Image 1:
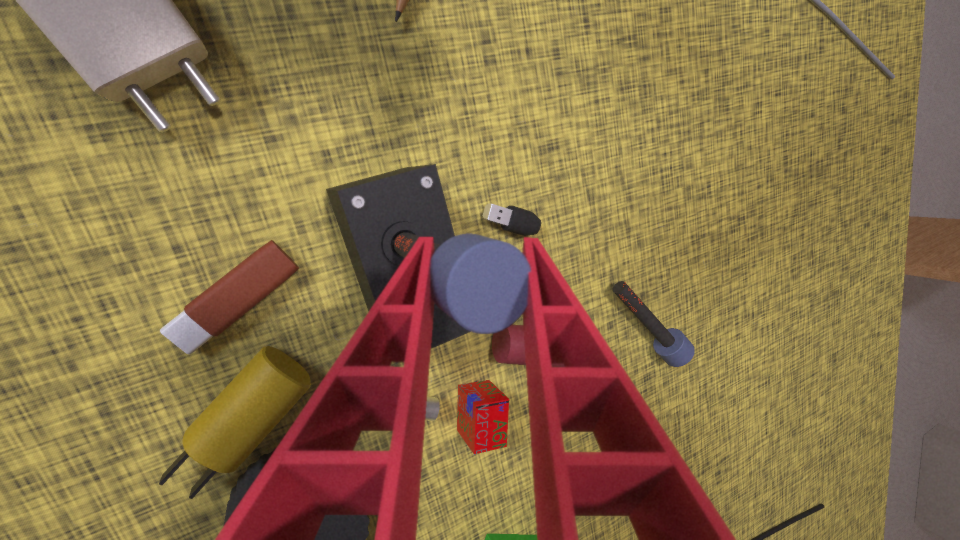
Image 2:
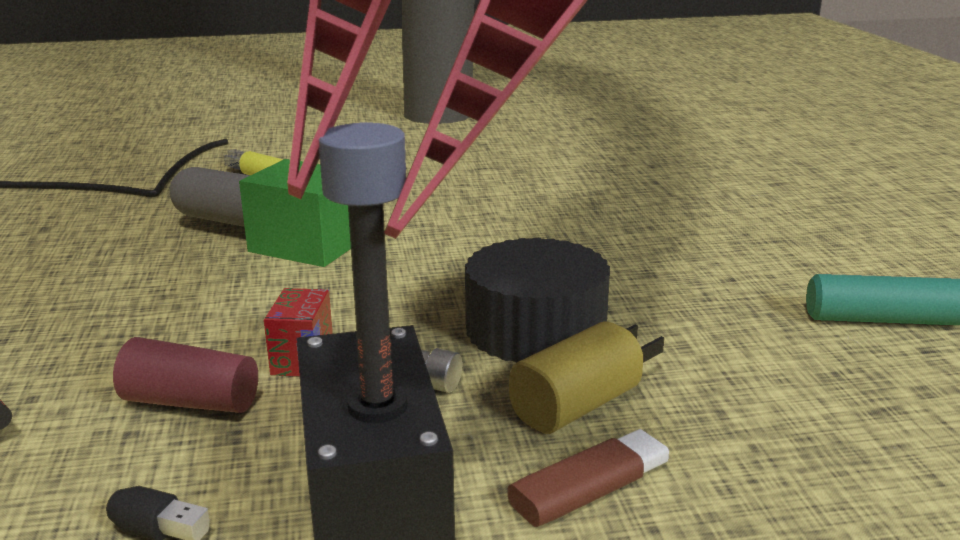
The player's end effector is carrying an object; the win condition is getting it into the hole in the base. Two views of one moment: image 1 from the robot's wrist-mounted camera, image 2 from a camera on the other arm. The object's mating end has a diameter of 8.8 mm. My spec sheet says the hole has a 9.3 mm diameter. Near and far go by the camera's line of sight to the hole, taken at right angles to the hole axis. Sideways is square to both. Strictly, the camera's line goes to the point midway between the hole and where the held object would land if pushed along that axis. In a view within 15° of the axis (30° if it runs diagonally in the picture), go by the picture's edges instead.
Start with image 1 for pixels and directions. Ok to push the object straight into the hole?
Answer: Yes. It's lined up and straight, so push it straight in.
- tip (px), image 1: [405, 244]
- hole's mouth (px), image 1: [405, 244]
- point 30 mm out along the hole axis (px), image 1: [429, 256]
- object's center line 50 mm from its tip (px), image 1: [453, 268]
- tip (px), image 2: [376, 394]
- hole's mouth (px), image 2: [377, 397]
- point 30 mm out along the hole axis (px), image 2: [371, 300]
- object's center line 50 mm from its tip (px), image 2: [366, 225]
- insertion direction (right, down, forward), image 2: [0.01, 0.91, 0.42]
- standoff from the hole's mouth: 1.2 mm
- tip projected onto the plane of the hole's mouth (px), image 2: [377, 397]
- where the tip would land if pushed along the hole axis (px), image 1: [405, 243]
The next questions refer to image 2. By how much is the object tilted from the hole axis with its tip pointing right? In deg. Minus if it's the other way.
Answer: 0
